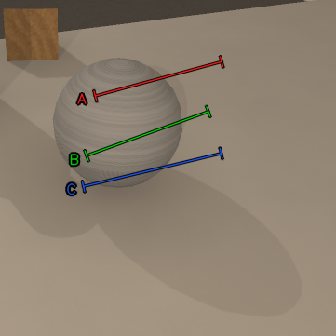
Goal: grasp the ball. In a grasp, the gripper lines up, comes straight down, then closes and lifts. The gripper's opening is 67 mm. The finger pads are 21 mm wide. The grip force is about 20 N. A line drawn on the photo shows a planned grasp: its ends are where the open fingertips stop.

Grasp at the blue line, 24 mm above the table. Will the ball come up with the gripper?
No.
